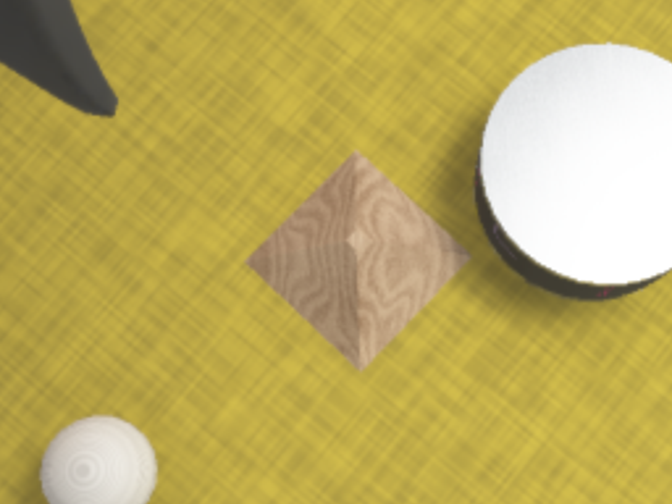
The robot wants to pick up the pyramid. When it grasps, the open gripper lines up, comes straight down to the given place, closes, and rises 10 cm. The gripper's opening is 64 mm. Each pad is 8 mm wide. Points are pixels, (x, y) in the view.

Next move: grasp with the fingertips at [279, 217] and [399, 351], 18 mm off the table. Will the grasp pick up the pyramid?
No.
